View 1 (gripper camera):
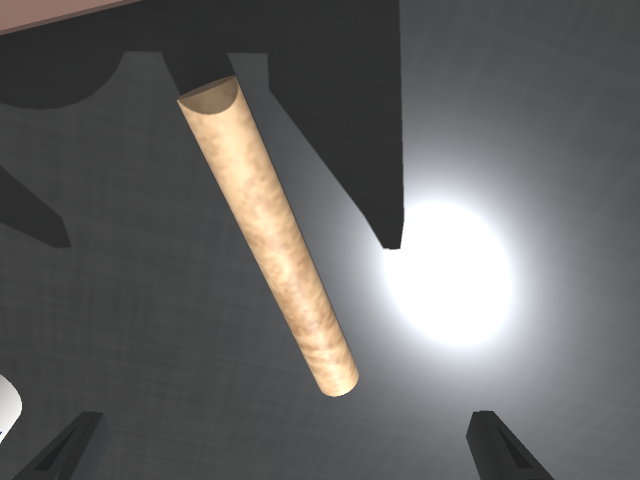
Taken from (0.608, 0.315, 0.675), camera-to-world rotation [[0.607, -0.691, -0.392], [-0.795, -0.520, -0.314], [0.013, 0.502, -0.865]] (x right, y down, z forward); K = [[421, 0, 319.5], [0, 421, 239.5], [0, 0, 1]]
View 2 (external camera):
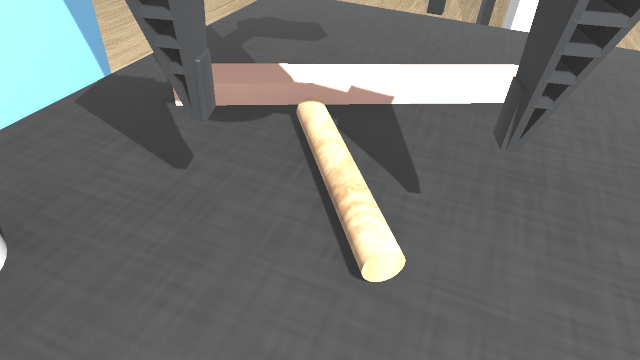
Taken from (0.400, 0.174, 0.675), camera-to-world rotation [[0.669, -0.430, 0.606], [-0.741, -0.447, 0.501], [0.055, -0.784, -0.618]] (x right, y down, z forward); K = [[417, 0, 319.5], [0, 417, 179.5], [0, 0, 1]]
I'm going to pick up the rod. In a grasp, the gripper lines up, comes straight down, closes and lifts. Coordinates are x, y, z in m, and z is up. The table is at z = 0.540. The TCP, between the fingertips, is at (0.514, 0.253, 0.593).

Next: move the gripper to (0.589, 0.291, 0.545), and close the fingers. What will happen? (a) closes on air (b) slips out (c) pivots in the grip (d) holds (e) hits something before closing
d
